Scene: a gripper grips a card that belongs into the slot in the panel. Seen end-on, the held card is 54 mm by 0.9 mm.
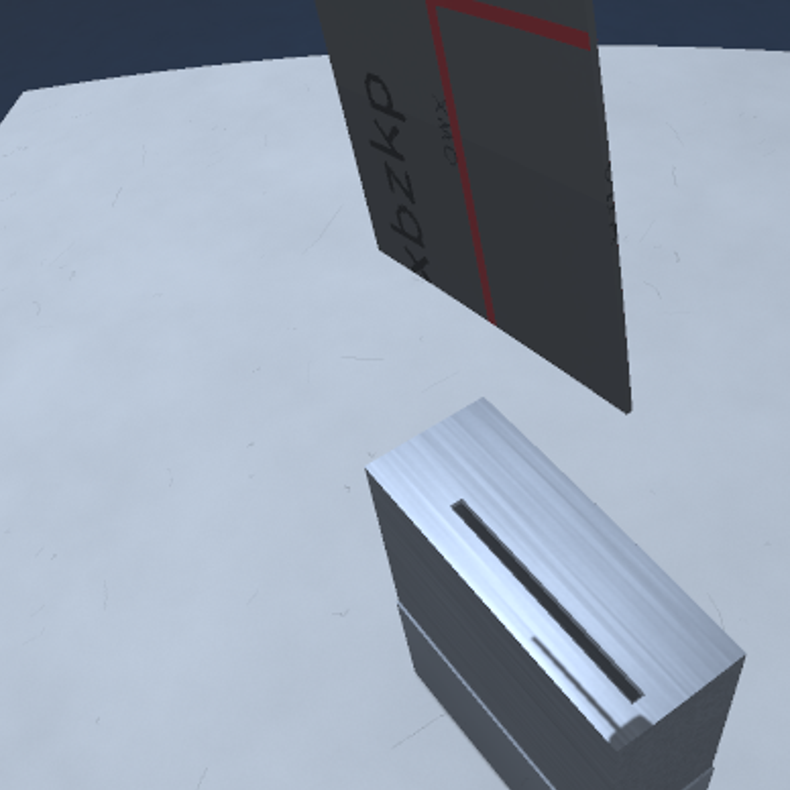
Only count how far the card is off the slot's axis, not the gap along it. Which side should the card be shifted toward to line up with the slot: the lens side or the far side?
the far side
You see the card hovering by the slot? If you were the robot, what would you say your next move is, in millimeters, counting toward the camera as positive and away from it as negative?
-3.7 mm
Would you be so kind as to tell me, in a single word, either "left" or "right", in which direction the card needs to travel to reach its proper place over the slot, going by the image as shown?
right
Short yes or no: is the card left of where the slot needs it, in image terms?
Yes
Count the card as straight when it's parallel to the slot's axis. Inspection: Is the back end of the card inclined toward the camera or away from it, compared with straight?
The back end is inclined 7° away from the camera.
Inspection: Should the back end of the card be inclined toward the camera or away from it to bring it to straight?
The back end should be inclined 7° toward the camera.
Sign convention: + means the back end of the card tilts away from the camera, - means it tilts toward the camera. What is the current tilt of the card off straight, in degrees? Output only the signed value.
+7
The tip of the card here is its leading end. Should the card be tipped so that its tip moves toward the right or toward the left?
Its tip should move toward the left.
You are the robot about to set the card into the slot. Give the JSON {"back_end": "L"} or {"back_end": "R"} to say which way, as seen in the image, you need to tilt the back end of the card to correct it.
{"back_end": "R"}
